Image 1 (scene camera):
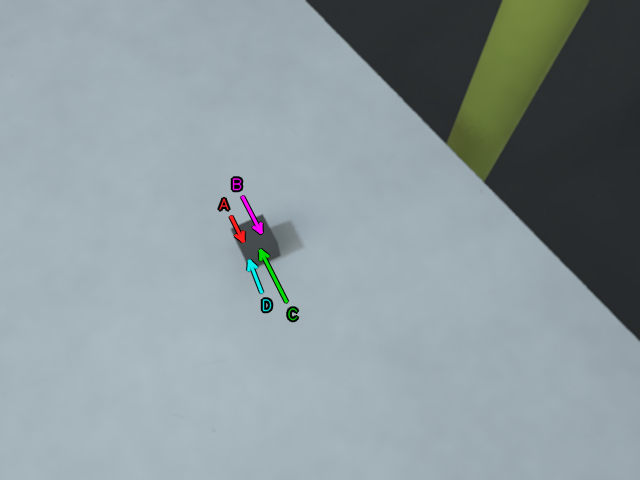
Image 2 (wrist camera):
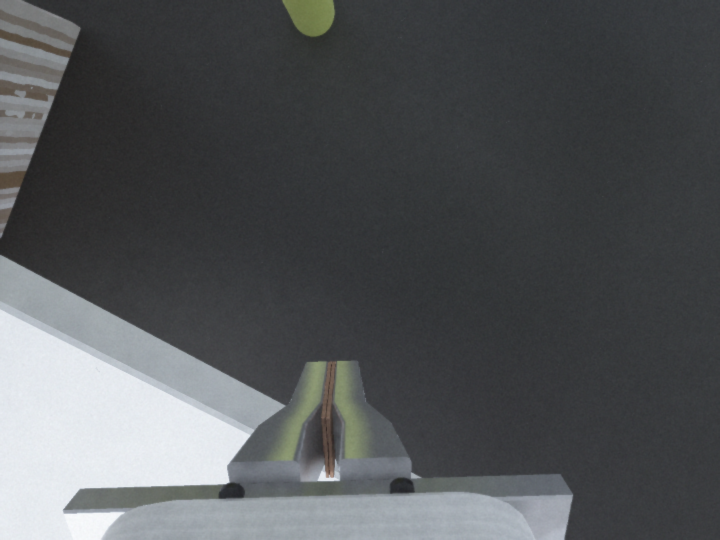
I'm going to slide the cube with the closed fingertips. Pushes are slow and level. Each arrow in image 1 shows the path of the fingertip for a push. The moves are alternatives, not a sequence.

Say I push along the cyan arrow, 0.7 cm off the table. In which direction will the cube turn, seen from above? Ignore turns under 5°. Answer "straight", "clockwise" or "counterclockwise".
clockwise

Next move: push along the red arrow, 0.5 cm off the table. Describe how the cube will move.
It slides, and turns counterclockwise by about 45° (seen from above).

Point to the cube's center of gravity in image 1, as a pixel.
(256, 242)
